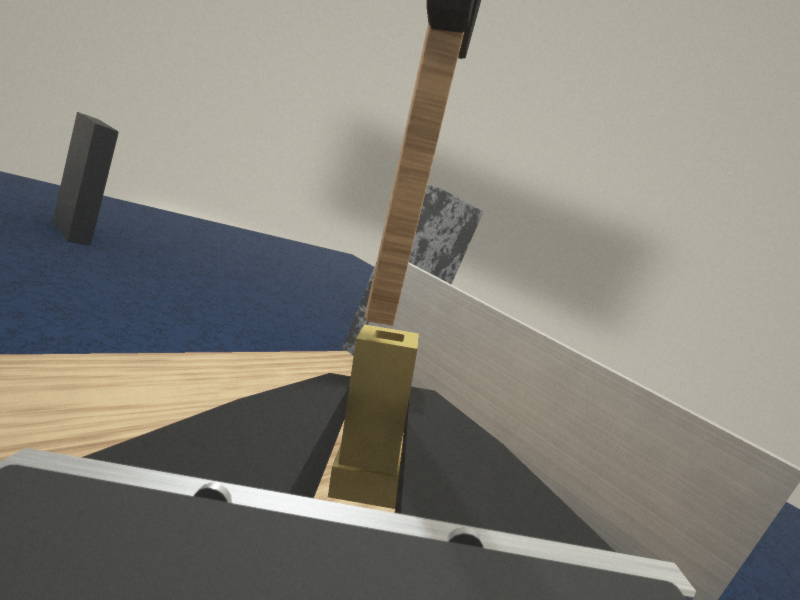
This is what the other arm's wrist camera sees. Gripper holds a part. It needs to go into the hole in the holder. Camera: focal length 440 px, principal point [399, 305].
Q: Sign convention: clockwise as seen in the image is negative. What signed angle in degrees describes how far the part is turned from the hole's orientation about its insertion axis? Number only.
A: 9.5
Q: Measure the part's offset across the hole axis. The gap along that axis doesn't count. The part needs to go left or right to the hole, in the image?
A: Right
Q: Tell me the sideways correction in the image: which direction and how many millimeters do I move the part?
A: Right, 4 mm
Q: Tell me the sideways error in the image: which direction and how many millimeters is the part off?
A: Left, 4 mm
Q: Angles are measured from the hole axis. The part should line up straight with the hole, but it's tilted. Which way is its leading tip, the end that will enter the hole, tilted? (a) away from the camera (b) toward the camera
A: a
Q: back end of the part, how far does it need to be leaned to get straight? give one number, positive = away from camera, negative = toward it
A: +8.2°
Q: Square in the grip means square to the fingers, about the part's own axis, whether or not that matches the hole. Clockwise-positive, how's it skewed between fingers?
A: -13.4°
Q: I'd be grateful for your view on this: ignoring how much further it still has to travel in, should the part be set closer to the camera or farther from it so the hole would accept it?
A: farther
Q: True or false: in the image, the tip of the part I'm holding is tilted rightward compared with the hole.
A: False
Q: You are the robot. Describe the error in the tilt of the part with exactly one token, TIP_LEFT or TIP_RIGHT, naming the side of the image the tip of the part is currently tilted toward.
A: TIP_LEFT
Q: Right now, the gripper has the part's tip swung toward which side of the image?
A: Left
